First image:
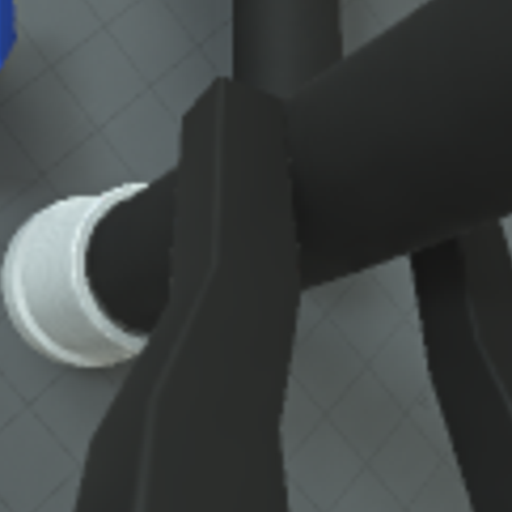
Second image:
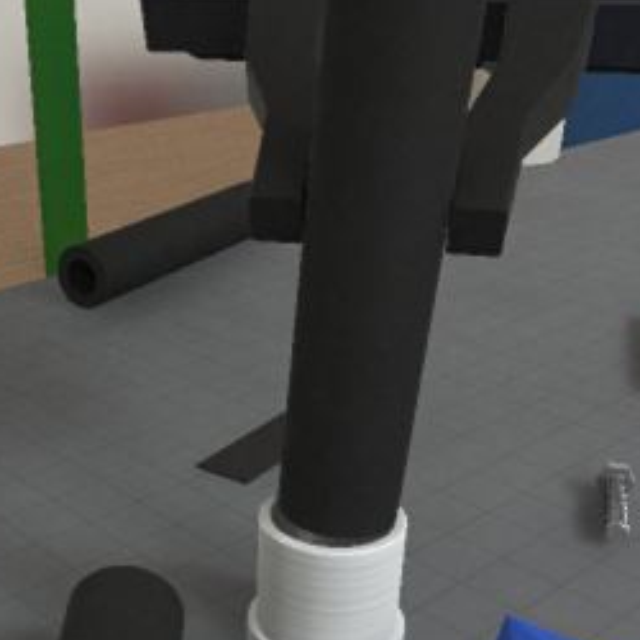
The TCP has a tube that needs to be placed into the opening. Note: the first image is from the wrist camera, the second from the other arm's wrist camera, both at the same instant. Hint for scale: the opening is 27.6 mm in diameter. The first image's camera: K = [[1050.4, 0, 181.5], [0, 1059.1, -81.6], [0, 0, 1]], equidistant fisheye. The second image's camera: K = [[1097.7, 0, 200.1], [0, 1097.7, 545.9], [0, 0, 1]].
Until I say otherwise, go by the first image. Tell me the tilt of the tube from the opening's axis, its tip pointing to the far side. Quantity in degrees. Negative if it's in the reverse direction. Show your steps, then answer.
Tip at [154, 264]
50 mm back along its center line: [295, 198]
If it were straight, that would be at [309, 223]
The difference has a component of 6.8 px to the near side
At about 5.63 px/mm, that's 6.8 / 5.63 = 1.2 mm
Its back end leans asin(1.2 / 50) = 1° that way, so its tip points to the far side
So: 1
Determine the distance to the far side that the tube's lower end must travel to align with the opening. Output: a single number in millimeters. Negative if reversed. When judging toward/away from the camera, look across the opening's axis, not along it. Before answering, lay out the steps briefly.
The first image: tip at [154, 264], opening at [152, 266]
The second image: tip at [337, 504], opening at [332, 515]
Let g be the gap along the axis, d the offset away from the first image's camera, and s the offset downward in the first image
s ≈ -0.4 mm
In the first image it looks 0.5 mm out along the axis: 0.46 g + 0.89 d = 0.5
In the second image it looks 2.4 mm out along the axis: 0.87 g - 0.19 d + 0.46 s = 2.4
Solving: g = 2.8 mm, d = -0.9 mm
So: 0.9
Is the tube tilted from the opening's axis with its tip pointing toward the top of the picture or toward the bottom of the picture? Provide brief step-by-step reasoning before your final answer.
Tip at [154, 264]
50 mm back along its center line: [295, 198]
If it were straight, that would be at [309, 223]
The difference has a component of 27.9 px toward the top of the picture
At about 6.89 px/mm, that's 27.9 / 6.89 = 4.0 mm
Its back end leans asin(4.0 / 50) = 5° that way, so its tip points toward the bottom of the picture
So: Down
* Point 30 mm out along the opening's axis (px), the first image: [234, 245]
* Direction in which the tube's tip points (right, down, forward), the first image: [-0.43, 0.46, 0.78]
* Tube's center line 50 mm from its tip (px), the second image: [367, 285]
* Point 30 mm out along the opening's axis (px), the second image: [341, 387]
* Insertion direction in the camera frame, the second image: [0.00, 0.85, 0.52]
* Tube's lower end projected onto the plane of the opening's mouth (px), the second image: [336, 515]
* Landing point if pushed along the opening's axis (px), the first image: [148, 265]
